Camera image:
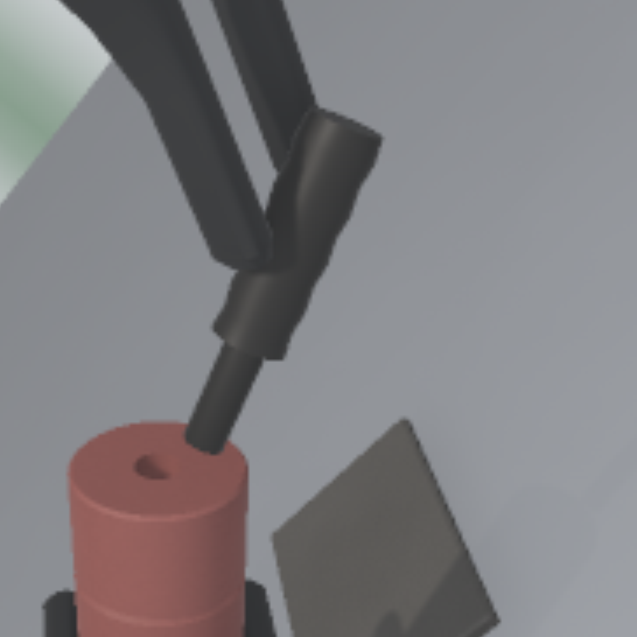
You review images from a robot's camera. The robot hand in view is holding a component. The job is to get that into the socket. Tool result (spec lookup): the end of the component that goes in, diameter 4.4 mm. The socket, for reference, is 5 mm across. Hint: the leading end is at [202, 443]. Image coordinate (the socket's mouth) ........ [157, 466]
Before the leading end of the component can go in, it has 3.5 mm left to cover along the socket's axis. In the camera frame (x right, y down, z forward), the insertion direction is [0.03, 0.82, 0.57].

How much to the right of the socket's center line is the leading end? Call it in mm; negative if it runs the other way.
+5
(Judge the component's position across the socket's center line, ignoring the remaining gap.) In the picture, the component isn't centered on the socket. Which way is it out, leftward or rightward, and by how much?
Rightward, 5 mm
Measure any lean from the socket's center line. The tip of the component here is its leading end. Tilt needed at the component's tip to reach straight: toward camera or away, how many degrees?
Away, 7.9°
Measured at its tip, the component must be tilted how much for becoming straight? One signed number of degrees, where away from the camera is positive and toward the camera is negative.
+7.9°
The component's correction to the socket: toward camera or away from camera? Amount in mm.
Away from camera, 1 mm.
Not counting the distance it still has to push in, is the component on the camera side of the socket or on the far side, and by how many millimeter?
On the camera side, 1 mm.
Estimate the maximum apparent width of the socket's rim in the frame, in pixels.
48 px
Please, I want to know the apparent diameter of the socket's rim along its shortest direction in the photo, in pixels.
26 px
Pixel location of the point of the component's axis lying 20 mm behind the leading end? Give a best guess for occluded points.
[283, 262]
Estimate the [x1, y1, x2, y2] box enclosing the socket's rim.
[133, 453, 181, 479]
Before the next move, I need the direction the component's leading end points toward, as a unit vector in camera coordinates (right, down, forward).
[-0.35, 0.83, 0.44]
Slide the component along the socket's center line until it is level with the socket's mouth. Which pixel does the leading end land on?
[202, 472]
